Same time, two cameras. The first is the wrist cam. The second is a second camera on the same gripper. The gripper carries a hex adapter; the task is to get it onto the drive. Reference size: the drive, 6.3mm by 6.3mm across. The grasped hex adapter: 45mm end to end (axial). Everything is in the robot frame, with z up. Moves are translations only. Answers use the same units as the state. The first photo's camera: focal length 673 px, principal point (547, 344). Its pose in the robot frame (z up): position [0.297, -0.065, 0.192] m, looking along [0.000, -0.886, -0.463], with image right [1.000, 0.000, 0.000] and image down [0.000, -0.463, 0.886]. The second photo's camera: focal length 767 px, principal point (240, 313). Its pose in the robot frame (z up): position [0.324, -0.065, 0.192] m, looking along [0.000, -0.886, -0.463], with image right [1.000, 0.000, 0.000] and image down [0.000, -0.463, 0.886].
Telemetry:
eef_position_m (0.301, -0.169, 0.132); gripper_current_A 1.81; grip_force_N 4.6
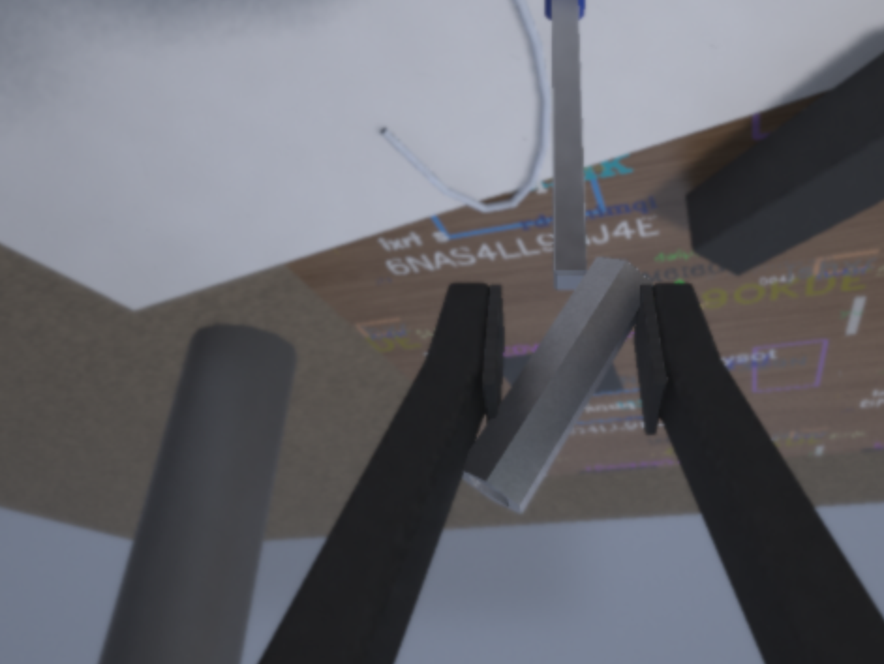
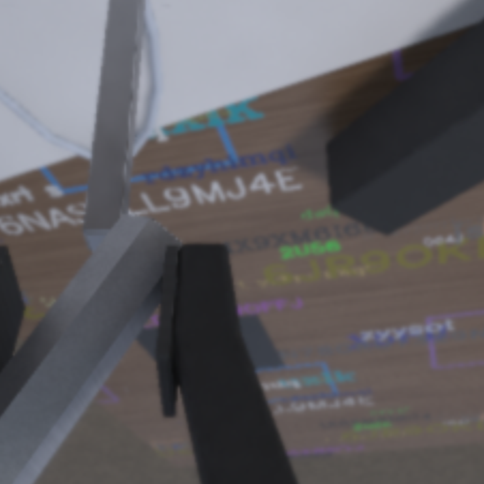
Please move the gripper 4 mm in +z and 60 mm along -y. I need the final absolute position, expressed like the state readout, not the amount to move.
(0.301, -0.229, 0.136)

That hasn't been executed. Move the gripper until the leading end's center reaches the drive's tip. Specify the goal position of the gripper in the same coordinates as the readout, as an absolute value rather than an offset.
(0.292, -0.175, 0.129)

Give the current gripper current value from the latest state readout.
1.81 A
